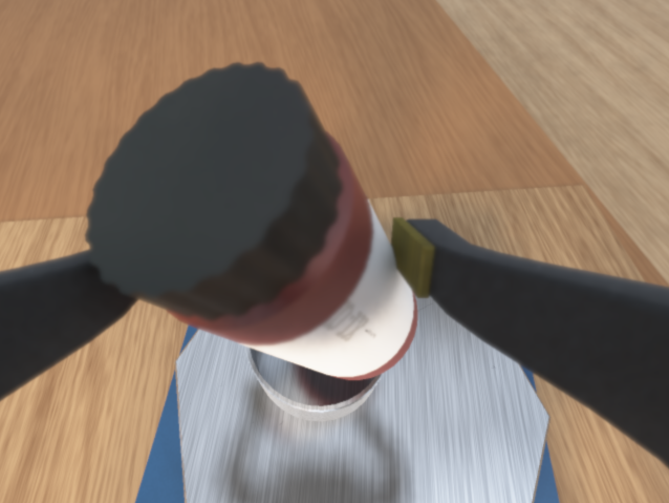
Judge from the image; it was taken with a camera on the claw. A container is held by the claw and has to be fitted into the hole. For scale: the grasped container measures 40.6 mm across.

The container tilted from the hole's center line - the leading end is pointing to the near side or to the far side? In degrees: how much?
Far side, 9°
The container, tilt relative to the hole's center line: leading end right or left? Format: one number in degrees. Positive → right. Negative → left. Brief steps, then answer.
Leading end at [352, 313]
50 mm back along its center line: [288, 256]
If it were straight, that would be at [371, 228]
The difference has a component of 79.0 px left
At about 4.69 px/mm, that's 79.0 / 4.69 = 16.8 mm
Its rear end leans asin(16.8 / 50) = 20° that way, so its leading end points right
Final answer: 20
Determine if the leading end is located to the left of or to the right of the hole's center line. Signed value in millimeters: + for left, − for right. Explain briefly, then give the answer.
Leading end at [352, 313], hole at [316, 330]
Gap along the axis ≈ 11.3 mm
Pushed straight in, it lands at [350, 324]
Its miss has a component of 33.1 px right
Scale that way ≈ 2.9 px/mm
Offset = 33.1 / 2.9 = 11.4 mm
Final answer: -11.4
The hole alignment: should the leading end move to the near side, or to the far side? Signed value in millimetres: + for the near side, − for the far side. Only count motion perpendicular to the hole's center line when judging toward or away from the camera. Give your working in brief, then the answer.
Leading end at [352, 313], hole at [316, 330]
Gap along the axis ≈ 11.3 mm
Pushed straight in, it lands at [350, 324]
Its miss has a component of 10.7 px to the far side
Scale that way ≈ 2.81 px/mm
Offset = 10.7 / 2.81 = 3.8 mm
Final answer: 3.8
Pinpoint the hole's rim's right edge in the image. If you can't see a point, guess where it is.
[386, 341]
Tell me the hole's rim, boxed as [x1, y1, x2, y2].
[248, 269, 386, 406]
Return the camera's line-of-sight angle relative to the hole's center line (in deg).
18°
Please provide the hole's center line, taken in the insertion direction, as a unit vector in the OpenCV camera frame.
[0.08, 0.56, 0.82]
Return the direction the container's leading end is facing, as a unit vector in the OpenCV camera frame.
[0.43, 0.44, 0.79]
